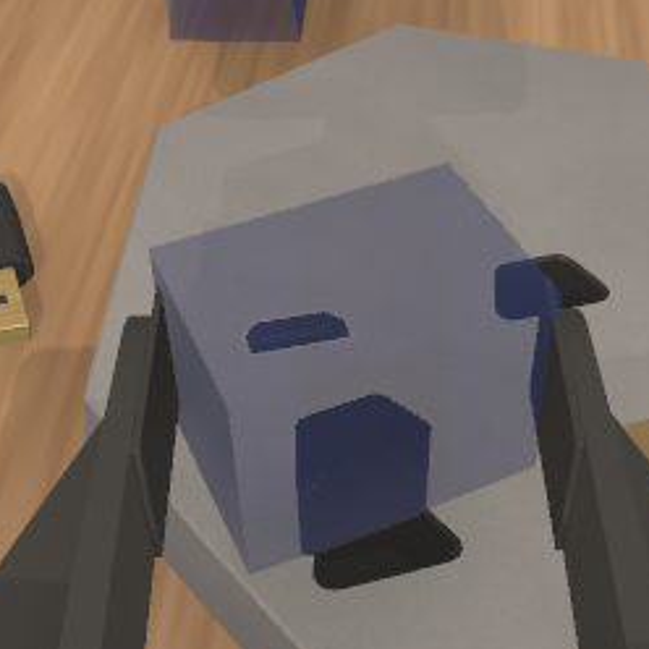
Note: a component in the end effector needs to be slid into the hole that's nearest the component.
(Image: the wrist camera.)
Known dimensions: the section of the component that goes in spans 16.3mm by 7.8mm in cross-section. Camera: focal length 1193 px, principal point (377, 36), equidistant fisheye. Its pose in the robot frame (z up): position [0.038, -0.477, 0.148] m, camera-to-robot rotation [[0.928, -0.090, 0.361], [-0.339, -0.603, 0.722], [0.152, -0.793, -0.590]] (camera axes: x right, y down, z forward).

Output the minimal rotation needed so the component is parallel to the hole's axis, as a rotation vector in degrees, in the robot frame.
[8, 6, 0]

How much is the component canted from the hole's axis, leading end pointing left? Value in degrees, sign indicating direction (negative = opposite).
-9

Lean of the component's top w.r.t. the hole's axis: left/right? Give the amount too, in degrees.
Left, 9°

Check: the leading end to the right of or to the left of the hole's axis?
Left

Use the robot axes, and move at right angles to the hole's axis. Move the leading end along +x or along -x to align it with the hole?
+x

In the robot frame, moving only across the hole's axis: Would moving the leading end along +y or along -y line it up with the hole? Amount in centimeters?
-y, 0.21 cm

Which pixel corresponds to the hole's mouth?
(380, 539)

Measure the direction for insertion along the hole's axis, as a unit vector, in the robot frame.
[0.00, 0.00, -1.00]

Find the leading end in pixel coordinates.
(353, 513)

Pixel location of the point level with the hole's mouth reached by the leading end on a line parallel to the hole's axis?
(348, 531)

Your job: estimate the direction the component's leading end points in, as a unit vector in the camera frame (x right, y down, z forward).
[-0.01, 0.85, 0.52]

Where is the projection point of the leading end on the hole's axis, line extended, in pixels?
(386, 521)

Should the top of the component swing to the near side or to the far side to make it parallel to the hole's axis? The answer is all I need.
Near side

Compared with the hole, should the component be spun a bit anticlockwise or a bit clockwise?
clockwise

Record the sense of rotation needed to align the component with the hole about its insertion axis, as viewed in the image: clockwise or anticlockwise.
clockwise

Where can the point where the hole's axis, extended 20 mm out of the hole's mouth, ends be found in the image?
(408, 453)

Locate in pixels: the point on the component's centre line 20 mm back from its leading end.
(352, 407)
